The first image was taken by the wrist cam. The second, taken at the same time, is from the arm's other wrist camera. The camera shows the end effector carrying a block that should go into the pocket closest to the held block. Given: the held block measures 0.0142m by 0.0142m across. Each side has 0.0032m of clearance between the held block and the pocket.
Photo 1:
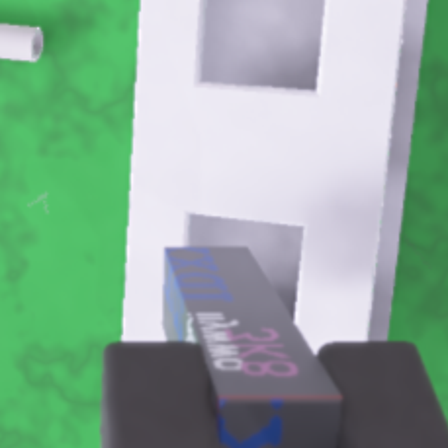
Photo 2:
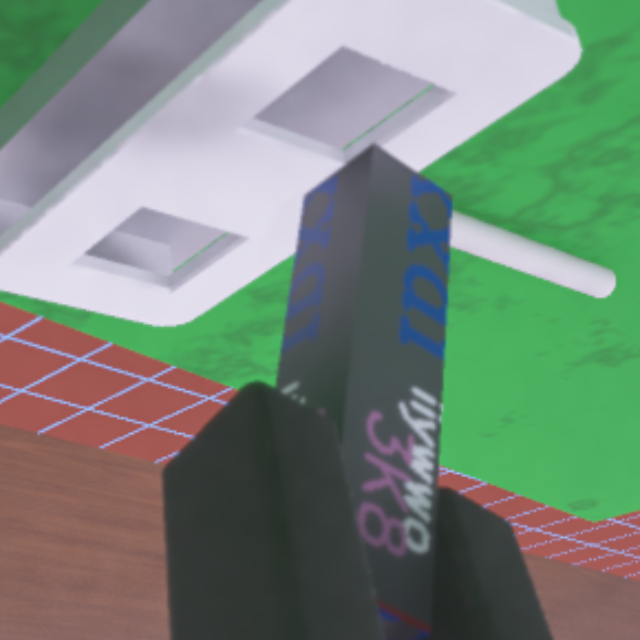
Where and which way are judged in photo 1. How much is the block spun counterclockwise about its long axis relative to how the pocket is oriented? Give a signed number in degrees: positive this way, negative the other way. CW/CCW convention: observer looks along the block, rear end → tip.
2.0
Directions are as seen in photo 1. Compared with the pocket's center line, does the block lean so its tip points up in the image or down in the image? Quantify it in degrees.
Up, 0.4°
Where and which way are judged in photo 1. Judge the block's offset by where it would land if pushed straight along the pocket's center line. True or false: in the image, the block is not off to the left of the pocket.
False
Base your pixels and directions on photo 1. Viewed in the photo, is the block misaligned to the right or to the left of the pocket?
Left
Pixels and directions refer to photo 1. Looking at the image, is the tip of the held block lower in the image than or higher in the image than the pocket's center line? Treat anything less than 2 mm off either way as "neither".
neither
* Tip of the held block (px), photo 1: (203, 285)
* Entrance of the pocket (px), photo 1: (240, 275)
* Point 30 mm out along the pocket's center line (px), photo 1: (207, 328)
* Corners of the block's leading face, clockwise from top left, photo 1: (163, 245), (246, 245), (243, 324), (161, 324)
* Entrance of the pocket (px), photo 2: (344, 112)
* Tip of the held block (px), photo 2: (377, 193)
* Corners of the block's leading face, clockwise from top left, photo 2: (303, 193), (374, 140), (453, 193), (380, 241)
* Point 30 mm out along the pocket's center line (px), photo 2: (383, 305)
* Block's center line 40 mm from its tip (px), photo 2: (352, 438)
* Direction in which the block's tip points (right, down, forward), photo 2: [0.20, -0.78, 0.60]
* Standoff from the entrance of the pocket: 1.14 cm
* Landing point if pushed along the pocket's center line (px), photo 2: (363, 124)
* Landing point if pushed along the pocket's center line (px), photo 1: (216, 267)
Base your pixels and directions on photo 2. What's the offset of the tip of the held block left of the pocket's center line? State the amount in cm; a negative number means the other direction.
-0.21
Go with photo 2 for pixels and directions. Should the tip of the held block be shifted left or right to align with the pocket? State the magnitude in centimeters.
Left, 0.21 cm
